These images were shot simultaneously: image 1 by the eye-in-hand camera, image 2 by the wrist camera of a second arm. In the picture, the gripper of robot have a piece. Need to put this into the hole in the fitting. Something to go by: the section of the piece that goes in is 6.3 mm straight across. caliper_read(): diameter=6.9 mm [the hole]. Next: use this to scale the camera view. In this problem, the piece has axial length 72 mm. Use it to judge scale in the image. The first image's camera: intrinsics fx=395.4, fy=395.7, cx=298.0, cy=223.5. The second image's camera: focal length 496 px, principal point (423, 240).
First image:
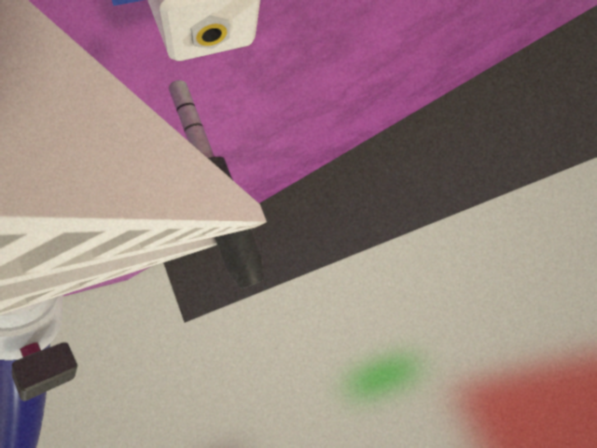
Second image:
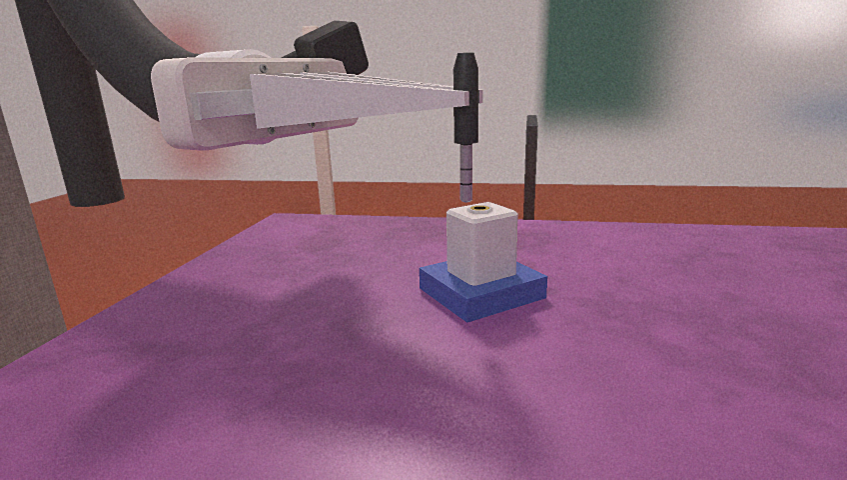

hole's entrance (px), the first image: (211, 35)
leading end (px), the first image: (176, 84)
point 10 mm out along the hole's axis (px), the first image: (222, 61)
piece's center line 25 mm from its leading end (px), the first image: (202, 151)
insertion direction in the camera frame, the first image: [-0.37, -0.92, 0.12]
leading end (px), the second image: (466, 201)
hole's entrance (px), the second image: (479, 208)
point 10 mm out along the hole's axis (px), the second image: (480, 190)
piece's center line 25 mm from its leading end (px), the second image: (466, 152)
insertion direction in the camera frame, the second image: [0.03, 0.95, 0.32]
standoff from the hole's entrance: 8.1 mm
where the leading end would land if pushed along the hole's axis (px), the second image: (466, 216)
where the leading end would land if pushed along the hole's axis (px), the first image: (168, 63)
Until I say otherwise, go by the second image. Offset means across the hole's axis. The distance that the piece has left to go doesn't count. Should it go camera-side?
No.
